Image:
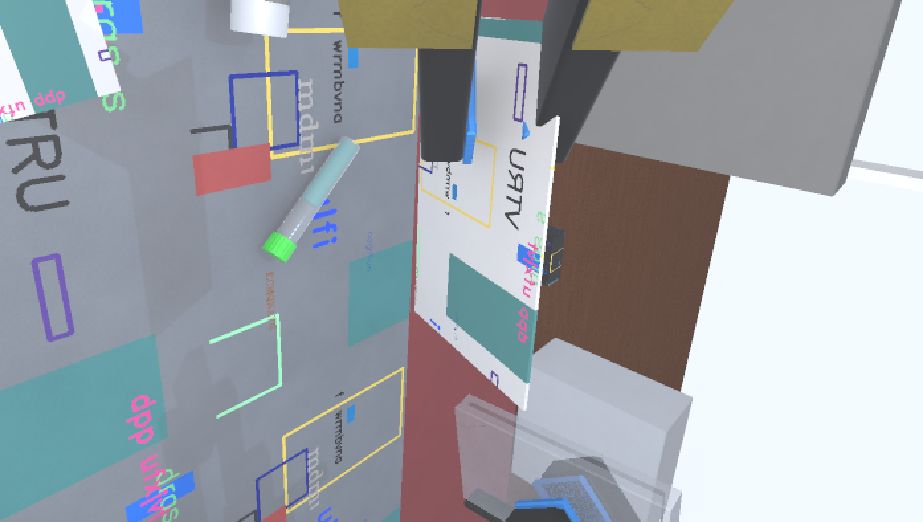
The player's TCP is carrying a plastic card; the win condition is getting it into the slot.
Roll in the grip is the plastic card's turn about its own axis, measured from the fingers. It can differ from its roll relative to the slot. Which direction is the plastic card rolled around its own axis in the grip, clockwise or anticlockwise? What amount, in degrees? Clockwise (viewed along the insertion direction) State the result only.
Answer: Anticlockwise, 30°

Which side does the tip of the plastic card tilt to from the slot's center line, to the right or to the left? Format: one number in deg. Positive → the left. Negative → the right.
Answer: 7

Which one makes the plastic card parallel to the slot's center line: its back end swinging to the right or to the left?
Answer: Left

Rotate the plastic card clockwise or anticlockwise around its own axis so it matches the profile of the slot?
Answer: Anticlockwise

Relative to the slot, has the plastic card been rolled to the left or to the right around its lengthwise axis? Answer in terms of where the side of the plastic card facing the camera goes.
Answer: Left

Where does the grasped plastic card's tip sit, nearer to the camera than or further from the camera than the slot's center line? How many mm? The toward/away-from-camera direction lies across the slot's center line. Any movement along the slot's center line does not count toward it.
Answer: Further, 16 mm

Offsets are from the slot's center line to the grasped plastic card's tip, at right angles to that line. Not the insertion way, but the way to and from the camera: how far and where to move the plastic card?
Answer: 16 mm closer to the camera

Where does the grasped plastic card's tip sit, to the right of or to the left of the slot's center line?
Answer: Left

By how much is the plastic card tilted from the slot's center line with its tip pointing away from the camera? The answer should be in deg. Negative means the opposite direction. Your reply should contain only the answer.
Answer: -4

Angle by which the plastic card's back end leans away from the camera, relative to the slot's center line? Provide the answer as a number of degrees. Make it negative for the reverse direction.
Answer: 4

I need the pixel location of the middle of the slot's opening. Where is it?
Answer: (556, 443)

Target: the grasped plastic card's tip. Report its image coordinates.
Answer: (463, 354)

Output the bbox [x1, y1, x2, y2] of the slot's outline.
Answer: [470, 403, 661, 494]

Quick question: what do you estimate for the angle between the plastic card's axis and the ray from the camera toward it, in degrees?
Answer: 58°

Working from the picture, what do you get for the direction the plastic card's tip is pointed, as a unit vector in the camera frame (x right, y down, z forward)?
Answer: [-0.03, 0.93, 0.36]

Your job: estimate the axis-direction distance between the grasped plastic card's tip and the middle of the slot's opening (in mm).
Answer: 17 mm

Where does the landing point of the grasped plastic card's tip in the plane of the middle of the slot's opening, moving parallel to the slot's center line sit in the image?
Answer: (467, 403)

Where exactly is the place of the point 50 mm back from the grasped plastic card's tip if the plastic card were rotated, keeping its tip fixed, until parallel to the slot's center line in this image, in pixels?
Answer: (447, 180)

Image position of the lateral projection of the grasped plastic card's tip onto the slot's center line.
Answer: (555, 391)
